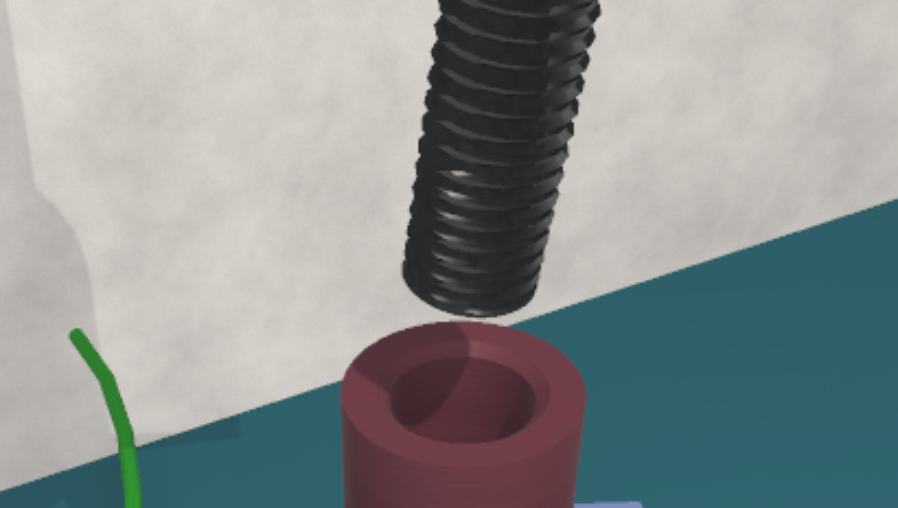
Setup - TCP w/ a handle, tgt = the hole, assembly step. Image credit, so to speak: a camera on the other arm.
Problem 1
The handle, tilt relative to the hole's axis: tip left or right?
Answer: Left
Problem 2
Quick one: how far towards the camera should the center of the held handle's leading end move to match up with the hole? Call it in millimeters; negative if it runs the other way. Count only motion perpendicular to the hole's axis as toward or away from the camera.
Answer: -1.6
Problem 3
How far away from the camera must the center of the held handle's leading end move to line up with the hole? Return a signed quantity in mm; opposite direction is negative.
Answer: 1.6
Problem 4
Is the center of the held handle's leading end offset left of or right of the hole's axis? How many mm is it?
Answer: 0.1 mm right
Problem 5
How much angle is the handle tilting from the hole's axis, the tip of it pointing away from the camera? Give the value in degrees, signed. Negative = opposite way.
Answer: 1
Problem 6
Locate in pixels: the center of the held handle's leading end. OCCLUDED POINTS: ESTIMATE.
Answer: (468, 280)
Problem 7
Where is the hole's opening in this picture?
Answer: (462, 389)
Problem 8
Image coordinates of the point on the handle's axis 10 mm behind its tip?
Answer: (498, 118)
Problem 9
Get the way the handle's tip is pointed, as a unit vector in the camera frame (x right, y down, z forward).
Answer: [-0.08, 0.71, 0.70]
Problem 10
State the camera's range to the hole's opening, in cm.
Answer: 8.6 cm
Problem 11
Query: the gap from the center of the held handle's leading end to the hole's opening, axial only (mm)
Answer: 8.9
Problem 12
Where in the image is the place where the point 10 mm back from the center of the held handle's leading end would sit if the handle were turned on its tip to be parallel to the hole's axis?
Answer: (476, 115)
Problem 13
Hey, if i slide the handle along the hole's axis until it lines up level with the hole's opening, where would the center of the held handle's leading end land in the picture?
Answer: (463, 405)
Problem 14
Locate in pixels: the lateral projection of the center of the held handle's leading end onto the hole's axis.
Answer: (468, 265)
